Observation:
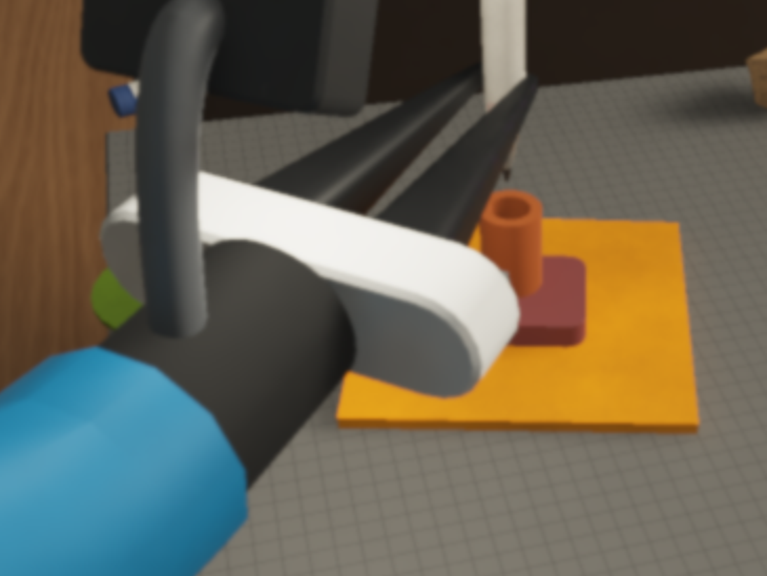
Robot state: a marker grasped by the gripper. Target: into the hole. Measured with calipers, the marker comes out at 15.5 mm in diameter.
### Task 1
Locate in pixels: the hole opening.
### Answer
x=510, y=208
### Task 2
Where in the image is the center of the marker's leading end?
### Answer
x=506, y=181
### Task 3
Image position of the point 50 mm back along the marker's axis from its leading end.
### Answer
x=504, y=67
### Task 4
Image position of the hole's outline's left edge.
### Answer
x=489, y=208
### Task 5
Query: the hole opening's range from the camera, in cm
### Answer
49.4 cm
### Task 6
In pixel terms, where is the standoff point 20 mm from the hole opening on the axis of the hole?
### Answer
x=509, y=165
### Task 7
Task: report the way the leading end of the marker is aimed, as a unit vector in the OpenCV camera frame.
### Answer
[-0.07, 0.71, 0.70]
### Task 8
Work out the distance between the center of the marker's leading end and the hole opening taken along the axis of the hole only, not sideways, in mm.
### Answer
9.9 mm
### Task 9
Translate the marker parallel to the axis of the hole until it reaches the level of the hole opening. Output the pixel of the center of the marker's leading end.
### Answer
x=507, y=201
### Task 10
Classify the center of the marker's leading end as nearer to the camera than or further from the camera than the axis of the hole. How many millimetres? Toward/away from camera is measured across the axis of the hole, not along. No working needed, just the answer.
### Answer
further, 4.5 mm
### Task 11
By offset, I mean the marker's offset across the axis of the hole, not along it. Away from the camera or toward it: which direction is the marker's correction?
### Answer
Toward the camera.
